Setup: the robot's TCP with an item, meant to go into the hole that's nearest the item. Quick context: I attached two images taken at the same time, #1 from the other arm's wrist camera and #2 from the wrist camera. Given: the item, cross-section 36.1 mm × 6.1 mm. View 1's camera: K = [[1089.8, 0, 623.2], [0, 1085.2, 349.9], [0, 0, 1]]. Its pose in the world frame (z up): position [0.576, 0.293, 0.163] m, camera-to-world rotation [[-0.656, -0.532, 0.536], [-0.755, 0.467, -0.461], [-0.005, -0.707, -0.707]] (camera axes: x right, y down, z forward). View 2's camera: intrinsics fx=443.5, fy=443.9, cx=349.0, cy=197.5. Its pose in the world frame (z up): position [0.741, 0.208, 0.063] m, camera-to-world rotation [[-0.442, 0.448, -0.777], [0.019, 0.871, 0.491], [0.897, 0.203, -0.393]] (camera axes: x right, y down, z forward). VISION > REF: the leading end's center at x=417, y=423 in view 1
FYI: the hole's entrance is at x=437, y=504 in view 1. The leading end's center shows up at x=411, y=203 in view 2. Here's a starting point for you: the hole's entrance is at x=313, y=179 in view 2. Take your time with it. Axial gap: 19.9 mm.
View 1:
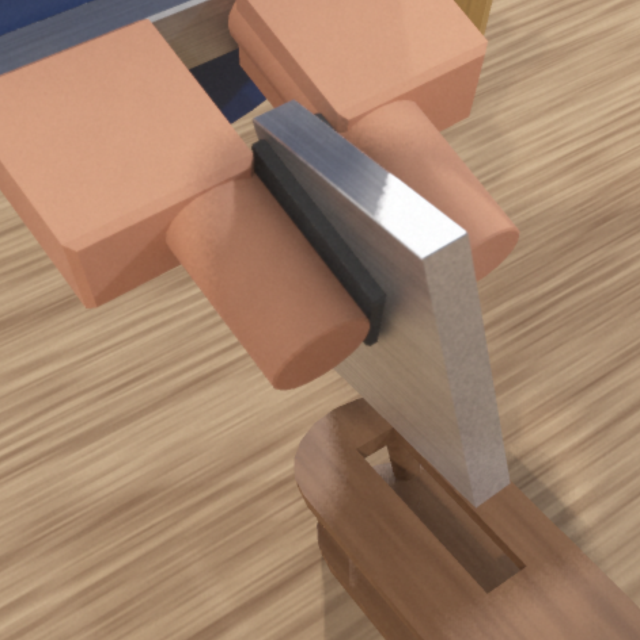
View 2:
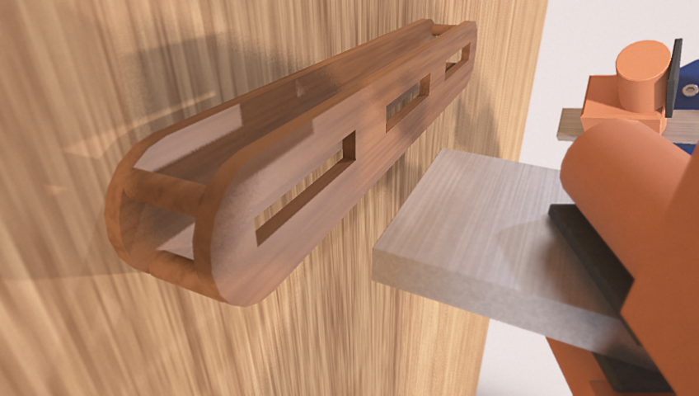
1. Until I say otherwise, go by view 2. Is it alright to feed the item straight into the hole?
Yes. It's lined up and straight, so guide it straight in.
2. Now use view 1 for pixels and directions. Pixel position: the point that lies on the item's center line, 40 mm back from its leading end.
x=363, y=214
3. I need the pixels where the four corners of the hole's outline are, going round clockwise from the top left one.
x=355, y=449, x=393, y=426, x=526, y=566, x=487, y=593
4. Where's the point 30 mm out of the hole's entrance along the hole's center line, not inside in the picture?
x=410, y=376
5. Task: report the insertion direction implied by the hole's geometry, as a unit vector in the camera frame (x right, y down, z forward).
[0.00, 0.71, 0.71]
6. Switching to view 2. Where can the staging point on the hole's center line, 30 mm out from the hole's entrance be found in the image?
x=469, y=213
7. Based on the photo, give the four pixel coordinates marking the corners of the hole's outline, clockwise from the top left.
x=251, y=208, x=355, y=129, x=355, y=160, x=257, y=247
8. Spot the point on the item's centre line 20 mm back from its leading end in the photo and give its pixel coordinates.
x=531, y=232
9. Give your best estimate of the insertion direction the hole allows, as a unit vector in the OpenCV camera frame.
[-0.90, -0.20, 0.39]
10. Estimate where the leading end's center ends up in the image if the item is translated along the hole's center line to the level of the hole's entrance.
x=313, y=181
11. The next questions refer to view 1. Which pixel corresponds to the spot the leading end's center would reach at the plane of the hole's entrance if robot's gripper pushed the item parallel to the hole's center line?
x=434, y=505
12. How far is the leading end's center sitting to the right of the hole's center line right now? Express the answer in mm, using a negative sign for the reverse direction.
-0.4
